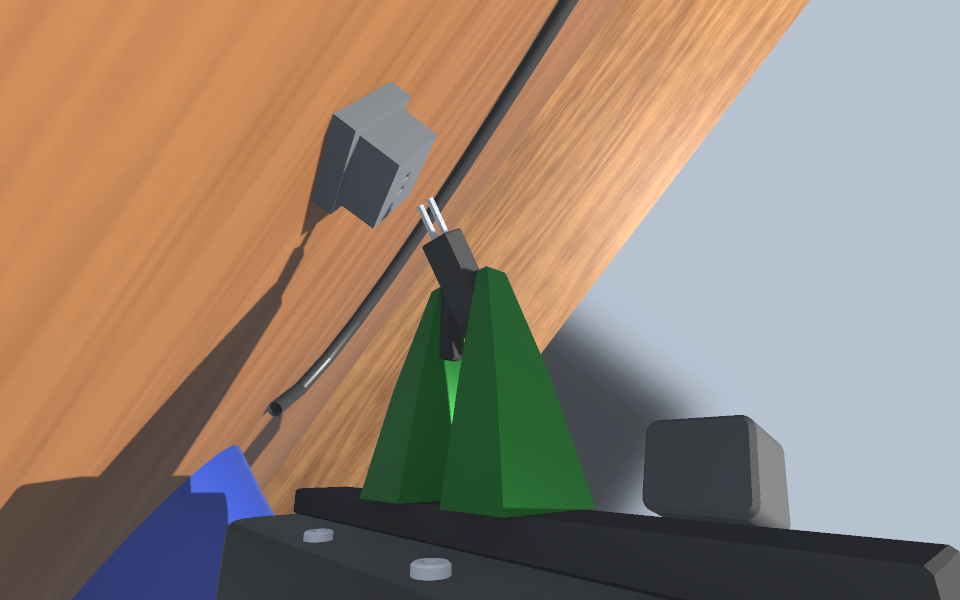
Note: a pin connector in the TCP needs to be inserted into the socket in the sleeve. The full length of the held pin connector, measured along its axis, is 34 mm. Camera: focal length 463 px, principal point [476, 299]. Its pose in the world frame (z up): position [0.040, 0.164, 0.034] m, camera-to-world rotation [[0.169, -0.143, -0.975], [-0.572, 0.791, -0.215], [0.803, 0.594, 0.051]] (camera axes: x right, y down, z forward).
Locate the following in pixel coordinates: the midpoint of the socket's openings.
[404, 182]
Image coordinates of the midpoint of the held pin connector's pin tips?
[424, 202]
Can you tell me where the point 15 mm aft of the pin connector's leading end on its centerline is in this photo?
[455, 269]
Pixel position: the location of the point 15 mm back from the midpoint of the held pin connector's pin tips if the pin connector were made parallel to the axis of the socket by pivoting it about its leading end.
[484, 246]
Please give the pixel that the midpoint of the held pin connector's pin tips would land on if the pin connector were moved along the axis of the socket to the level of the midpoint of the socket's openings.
[402, 185]
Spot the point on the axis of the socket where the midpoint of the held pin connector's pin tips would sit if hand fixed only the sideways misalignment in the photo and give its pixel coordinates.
[426, 199]
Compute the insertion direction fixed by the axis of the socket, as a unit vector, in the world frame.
[0.00, 0.00, -1.00]
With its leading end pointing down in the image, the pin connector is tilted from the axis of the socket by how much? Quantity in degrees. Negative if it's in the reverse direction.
-29
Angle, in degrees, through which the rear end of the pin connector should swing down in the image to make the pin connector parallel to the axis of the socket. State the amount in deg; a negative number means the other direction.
-29
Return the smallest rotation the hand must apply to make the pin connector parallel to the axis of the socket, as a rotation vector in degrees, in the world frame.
[28, 7, 0]
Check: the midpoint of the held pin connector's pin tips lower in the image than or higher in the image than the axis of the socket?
Lower
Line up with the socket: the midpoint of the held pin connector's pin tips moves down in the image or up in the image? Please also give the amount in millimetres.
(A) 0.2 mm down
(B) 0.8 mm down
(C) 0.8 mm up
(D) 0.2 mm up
C
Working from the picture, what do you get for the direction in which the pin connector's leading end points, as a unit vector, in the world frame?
[0.12, -0.47, -0.88]
